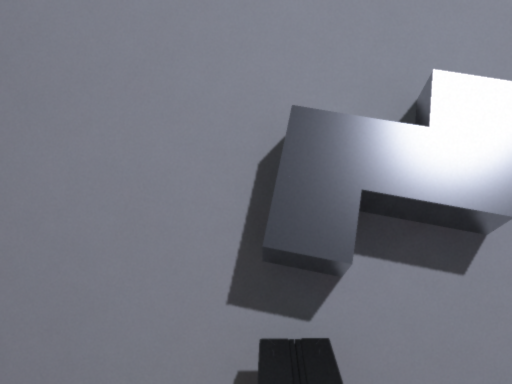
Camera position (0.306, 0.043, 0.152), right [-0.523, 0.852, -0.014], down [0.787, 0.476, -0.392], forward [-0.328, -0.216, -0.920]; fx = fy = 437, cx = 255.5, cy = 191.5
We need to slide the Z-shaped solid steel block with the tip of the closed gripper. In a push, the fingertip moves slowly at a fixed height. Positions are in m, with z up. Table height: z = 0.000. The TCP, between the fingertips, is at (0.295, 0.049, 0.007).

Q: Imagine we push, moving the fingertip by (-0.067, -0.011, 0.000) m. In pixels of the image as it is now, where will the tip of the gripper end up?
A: (358, 172)

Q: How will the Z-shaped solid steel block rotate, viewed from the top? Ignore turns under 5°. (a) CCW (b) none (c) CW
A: c

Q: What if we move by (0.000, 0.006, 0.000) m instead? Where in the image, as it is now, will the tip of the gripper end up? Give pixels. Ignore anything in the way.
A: (310, 368)

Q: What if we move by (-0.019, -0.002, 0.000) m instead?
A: (318, 298)
